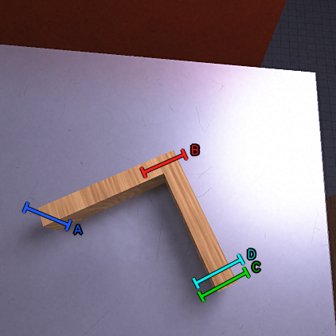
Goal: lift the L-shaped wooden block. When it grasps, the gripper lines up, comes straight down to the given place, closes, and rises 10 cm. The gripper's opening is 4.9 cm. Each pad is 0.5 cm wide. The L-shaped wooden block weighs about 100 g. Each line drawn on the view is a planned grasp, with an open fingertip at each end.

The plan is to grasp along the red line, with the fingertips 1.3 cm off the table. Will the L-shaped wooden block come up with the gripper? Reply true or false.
false
